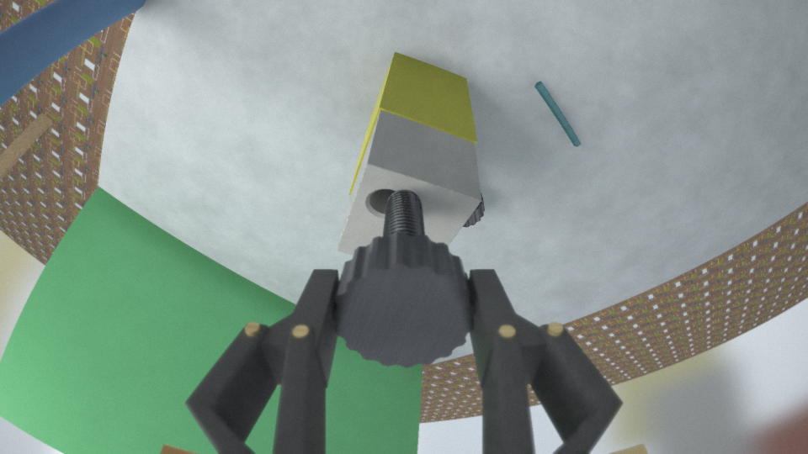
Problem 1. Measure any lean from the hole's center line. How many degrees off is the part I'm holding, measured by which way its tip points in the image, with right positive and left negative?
-1.8°
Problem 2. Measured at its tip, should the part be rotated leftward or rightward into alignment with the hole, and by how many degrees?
Rightward, 1.8°
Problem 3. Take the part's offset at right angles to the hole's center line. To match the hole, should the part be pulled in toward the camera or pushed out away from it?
Pushed out
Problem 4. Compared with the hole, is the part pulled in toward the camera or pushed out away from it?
Pulled in
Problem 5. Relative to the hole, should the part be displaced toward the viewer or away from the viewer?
Away from the viewer
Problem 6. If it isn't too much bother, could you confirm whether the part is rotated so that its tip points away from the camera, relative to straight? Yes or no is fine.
Yes
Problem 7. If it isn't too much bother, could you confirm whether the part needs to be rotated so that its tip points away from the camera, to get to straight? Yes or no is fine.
No
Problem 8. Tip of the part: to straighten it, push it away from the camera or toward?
Toward
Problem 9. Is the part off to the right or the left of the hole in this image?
The right
